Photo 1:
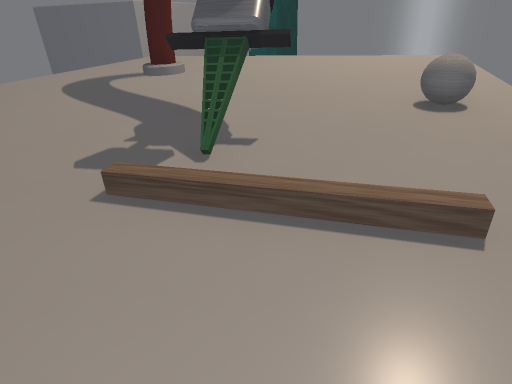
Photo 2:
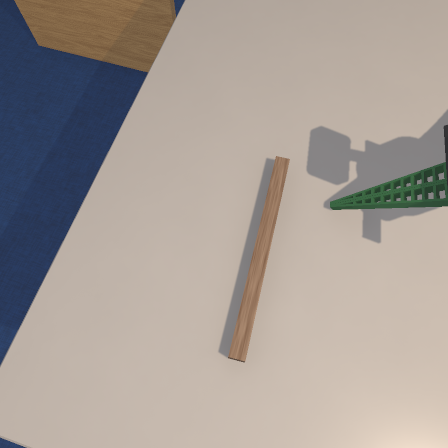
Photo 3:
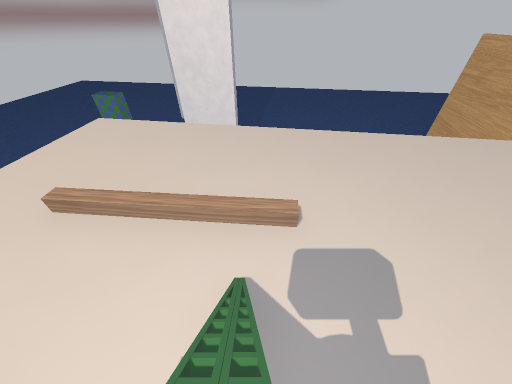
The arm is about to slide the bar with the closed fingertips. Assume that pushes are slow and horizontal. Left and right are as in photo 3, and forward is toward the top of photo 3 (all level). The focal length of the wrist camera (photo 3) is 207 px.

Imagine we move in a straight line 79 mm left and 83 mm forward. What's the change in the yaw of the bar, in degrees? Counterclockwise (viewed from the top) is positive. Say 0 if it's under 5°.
0
